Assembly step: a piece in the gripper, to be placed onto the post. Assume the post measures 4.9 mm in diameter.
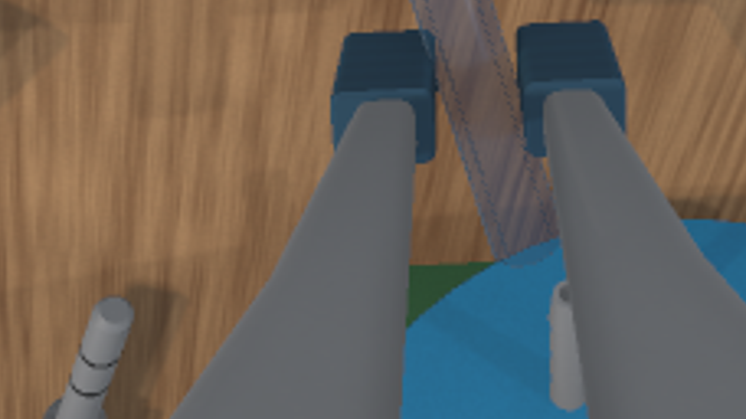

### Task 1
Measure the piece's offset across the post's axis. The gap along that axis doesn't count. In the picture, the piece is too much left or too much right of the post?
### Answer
Too much left

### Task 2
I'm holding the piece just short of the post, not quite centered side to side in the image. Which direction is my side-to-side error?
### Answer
Leftward.

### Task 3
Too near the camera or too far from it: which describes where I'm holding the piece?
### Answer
Too near the camera.

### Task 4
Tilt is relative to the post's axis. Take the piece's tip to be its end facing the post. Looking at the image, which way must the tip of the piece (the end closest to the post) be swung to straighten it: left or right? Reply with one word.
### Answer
left

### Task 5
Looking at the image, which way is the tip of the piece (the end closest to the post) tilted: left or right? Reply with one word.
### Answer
right

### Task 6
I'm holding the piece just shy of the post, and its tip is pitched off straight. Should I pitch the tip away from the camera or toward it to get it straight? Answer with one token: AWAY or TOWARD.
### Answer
AWAY
